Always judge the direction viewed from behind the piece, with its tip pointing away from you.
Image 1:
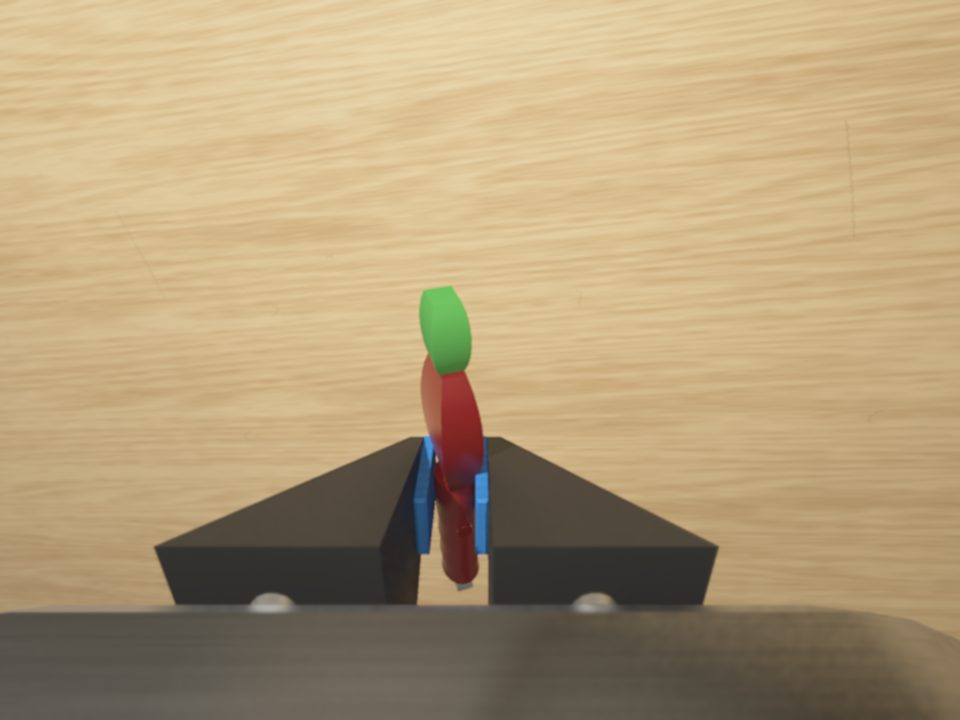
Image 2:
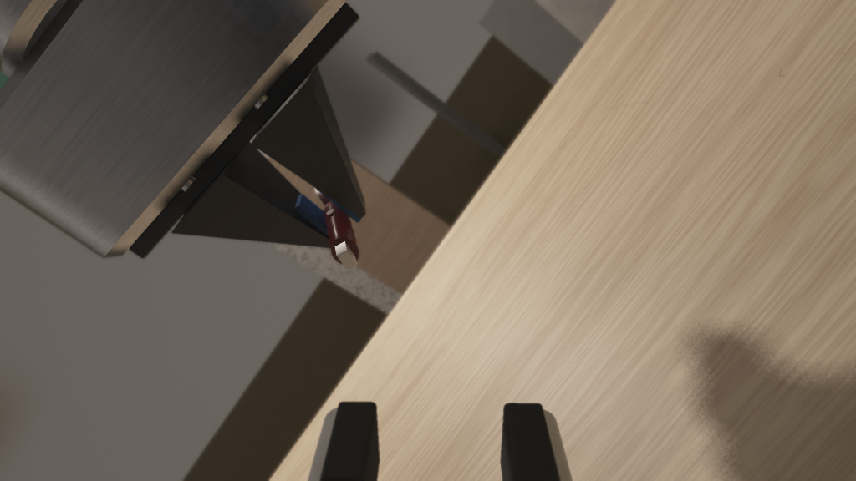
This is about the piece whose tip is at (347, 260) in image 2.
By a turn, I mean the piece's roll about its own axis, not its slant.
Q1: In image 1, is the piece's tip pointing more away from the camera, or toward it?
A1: Away
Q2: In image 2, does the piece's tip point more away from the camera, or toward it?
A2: Toward
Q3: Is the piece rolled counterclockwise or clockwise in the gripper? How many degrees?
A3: Counterclockwise, 18°
